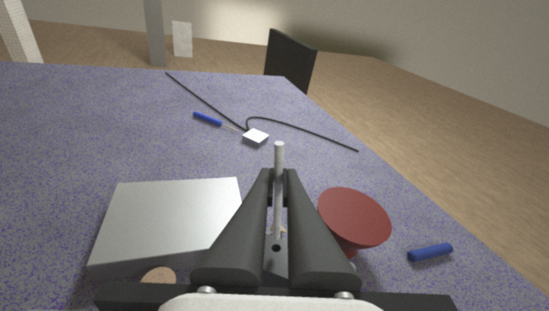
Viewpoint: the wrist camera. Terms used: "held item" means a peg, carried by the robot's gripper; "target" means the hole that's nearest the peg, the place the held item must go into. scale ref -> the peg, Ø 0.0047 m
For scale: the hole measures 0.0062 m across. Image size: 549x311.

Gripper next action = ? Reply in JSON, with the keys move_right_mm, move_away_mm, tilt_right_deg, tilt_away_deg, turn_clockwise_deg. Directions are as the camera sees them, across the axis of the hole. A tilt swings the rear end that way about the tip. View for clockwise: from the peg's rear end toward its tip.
{"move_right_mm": 0.0, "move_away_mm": 0.1, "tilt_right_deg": 0, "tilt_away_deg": 0, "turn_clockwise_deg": 0}
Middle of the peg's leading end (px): [276, 239]
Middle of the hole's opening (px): [276, 248]
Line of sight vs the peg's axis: 39°
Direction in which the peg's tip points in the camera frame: [-0.02, 0.86, 0.52]
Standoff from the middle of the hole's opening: 8.3 mm
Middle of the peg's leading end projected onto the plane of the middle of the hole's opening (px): [276, 248]
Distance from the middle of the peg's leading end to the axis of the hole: 0.1 mm
